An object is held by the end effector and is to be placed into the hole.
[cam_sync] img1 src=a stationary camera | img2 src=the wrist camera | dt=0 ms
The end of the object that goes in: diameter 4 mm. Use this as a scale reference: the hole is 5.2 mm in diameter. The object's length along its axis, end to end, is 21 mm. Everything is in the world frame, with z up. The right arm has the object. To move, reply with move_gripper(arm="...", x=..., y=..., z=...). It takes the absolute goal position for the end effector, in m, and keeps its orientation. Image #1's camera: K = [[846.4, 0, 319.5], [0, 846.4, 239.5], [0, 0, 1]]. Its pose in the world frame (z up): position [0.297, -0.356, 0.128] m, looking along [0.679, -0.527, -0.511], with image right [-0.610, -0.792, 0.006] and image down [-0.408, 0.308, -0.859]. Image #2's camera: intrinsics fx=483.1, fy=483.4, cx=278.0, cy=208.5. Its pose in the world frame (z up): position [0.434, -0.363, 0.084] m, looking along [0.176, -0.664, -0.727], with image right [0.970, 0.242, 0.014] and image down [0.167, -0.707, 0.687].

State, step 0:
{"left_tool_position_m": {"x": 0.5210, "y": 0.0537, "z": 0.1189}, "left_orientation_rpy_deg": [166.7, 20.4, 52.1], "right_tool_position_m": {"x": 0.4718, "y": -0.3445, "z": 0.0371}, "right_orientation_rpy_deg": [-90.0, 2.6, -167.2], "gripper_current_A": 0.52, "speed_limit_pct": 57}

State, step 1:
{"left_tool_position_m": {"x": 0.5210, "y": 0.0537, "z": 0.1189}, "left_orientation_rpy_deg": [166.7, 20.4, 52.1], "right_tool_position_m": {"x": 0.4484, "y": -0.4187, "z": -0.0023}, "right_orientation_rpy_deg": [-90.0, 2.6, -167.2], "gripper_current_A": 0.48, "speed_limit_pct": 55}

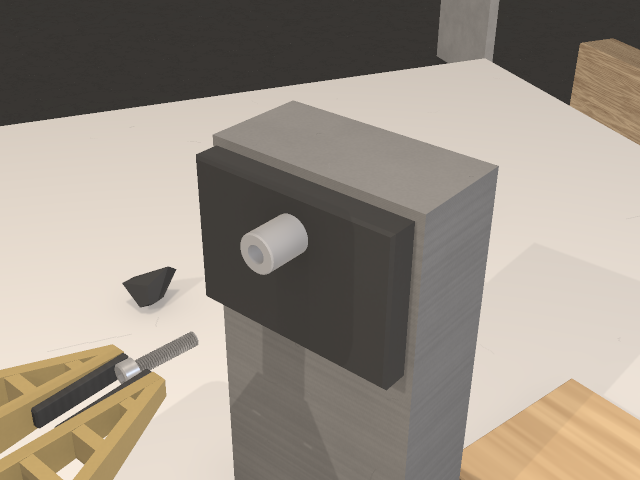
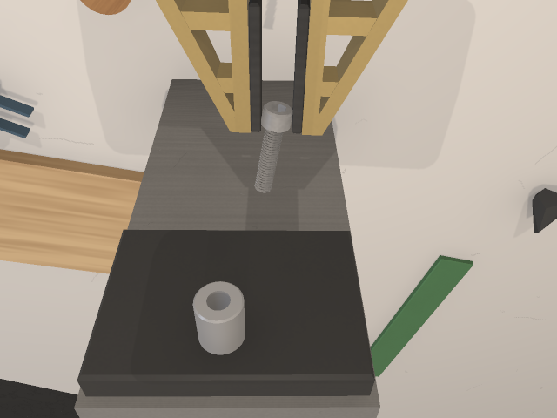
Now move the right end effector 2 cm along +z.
move_gripper(arm="right", x=0.4484, y=-0.4187, z=0.0177)
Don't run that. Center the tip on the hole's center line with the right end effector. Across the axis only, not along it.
move_gripper(arm="right", x=0.4393, y=-0.4208, z=0.0196)
